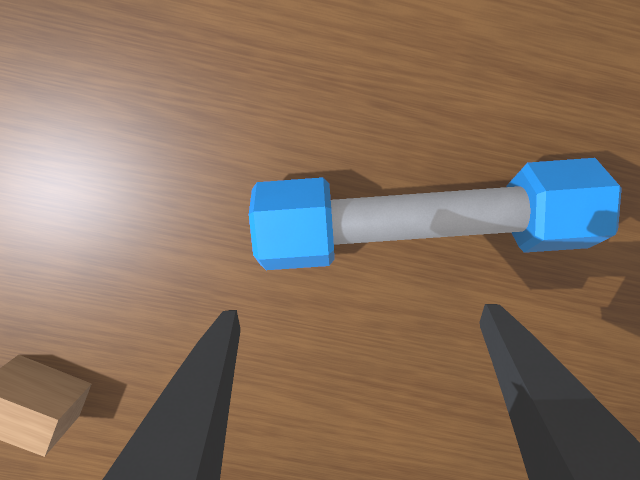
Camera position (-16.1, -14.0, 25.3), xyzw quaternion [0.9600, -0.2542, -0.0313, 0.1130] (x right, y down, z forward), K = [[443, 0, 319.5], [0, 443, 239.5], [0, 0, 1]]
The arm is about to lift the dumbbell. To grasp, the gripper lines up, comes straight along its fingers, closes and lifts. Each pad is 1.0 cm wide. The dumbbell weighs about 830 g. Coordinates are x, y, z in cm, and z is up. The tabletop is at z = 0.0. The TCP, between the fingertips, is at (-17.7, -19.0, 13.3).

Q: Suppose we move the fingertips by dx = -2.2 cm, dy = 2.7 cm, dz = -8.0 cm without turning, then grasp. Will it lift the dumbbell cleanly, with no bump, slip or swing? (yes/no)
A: no

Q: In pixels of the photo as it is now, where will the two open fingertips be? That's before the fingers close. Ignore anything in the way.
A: (198, 222) and (352, 218)

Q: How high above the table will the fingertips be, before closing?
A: 5.3 cm
